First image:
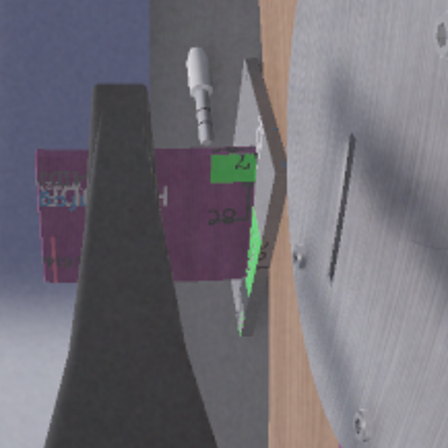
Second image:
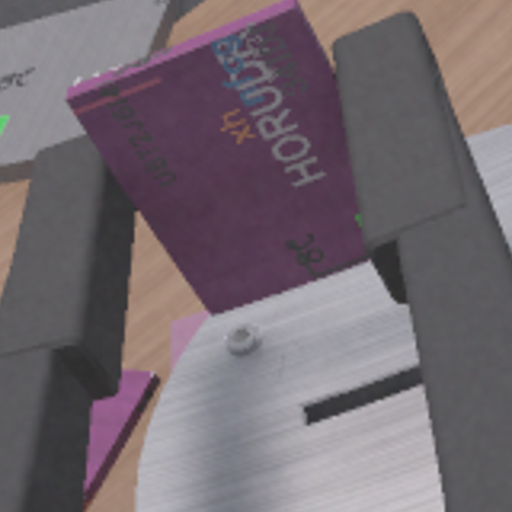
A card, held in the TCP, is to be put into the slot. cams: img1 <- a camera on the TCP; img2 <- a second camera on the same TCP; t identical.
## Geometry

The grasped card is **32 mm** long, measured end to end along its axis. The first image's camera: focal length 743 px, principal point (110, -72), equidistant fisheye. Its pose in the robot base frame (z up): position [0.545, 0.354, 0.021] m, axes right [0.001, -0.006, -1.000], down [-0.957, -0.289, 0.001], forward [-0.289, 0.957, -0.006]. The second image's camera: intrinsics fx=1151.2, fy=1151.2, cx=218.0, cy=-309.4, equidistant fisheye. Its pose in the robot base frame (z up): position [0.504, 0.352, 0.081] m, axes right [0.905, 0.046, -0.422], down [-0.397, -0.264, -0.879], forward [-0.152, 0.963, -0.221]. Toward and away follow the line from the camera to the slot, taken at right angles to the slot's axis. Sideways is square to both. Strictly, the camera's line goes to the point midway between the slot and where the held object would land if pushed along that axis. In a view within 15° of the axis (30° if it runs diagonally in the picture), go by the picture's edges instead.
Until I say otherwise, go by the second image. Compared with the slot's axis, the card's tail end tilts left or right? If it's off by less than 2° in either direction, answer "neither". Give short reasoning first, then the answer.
Leading end at (315, 275)
30 mm back along its center line: (187, 64)
If it were straight, that would be at (191, 66)
The difference has a component of 3.2 px left
At about 10.66 px/mm, that's 3.2 / 10.66 = 0.3 mm
Its tail end leans asin(0.3 / 30) = 1° that way, so its leading end points right
Final answer: neither

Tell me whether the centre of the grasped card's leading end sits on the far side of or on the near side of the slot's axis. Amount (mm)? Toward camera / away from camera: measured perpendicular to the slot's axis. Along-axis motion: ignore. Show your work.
The second image: leading end at (315, 275), slot at (413, 375)
The first image: leading end at (251, 215), slot at (340, 212)
Let g be the gap along the axis, d the offset away from the second image's camera, and s the offset to the right in the second image
s ≈ -3.4 mm
In the second image it looks 14.6 mm out along the axis: 0.68 g + 0.74 d + 0.01 s = 14.6
In the first image it looks 13.5 mm out along the axis: 0.95 g + 0.28 d - 0.11 s = 13.5
Solving: g = 11.0 mm, d = 9.7 mm
Final answer: 9.7 mm to the far side

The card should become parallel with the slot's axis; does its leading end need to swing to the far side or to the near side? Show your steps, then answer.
If it were straight, the card would be seen about 49° from end-on
It's seen about 51° from end-on
Its tail end leans 51 - 49 = 2° to the far side, so its leading end points to the near side
Final answer: far side

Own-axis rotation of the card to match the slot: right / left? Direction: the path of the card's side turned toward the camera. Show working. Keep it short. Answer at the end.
Across its leading end, its midline runs from (212, 311) to (421, 235)
Matched to the slot, that would run from (212, 314) to (420, 232)
So it's rolled about 2° left
Final answer: right
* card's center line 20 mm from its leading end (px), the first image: (119, 219)
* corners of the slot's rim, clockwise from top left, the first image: (348, 130), (354, 140), (331, 285), (326, 274)
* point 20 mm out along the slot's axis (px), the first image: (200, 220)
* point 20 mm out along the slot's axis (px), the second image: (343, 255)
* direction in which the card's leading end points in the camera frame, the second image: [0.44, 0.88, 0.20]
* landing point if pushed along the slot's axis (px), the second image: (353, 336)
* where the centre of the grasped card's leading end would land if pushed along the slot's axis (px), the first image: (320, 211)

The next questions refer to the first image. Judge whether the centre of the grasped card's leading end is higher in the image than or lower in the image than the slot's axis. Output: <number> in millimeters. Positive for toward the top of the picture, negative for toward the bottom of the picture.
0.3
